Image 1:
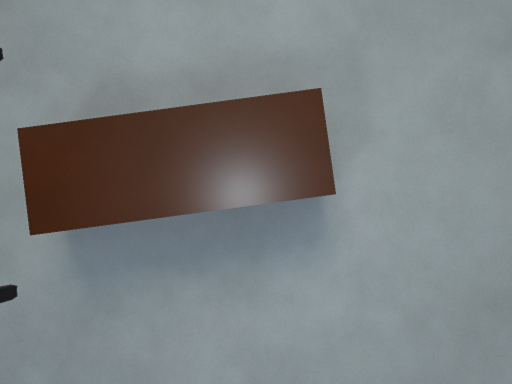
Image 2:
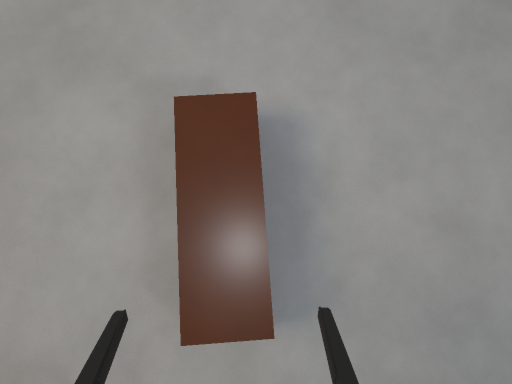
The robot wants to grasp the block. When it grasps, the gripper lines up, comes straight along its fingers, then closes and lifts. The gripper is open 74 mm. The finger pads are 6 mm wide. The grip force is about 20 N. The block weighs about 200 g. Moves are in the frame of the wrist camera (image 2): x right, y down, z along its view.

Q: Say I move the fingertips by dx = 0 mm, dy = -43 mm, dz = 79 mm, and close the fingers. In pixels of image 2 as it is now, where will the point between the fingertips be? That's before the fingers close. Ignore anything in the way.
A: (235, 197)

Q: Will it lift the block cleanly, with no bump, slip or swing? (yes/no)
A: yes

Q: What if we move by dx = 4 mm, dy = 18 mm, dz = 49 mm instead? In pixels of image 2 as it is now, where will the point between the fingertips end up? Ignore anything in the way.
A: (239, 313)

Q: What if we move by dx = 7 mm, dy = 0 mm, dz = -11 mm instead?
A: (240, 322)

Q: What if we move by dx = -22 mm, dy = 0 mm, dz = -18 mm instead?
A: (151, 331)
